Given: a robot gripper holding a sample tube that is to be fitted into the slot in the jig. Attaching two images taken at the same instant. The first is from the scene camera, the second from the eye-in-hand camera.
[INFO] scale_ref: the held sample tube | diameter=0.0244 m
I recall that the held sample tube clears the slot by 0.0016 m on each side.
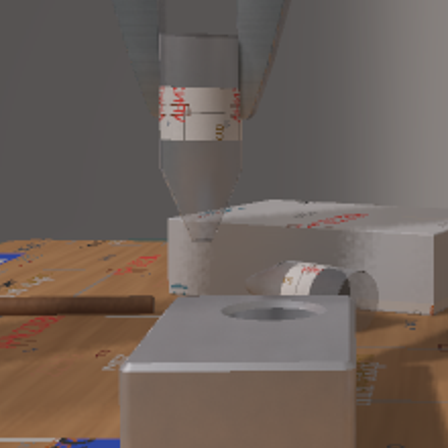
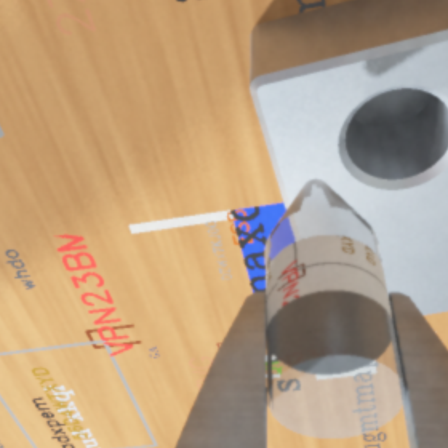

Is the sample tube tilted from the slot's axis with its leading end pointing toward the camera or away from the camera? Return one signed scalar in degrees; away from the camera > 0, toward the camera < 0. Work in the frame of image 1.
0

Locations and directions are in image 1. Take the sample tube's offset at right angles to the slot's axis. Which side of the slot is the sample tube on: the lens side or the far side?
the far side

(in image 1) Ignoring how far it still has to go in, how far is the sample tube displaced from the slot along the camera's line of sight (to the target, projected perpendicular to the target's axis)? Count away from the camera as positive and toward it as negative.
+8 mm

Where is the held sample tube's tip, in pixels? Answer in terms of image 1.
(202, 240)

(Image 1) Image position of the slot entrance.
(273, 310)

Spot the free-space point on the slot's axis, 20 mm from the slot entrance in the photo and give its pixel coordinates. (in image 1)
(273, 244)

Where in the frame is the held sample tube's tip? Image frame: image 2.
(315, 189)

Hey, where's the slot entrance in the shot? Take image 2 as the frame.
(400, 140)

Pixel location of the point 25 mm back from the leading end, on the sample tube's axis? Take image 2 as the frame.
(322, 260)

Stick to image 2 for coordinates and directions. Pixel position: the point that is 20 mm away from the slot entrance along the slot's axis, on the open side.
(411, 188)

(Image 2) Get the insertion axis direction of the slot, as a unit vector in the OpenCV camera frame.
[0.02, -0.71, 0.71]

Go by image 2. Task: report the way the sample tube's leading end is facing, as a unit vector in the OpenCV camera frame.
[0.01, -0.70, 0.71]

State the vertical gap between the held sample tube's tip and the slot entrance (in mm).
20

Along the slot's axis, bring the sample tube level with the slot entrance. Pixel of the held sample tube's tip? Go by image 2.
(310, 140)

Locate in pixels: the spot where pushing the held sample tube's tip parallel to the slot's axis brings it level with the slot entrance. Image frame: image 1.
(202, 306)
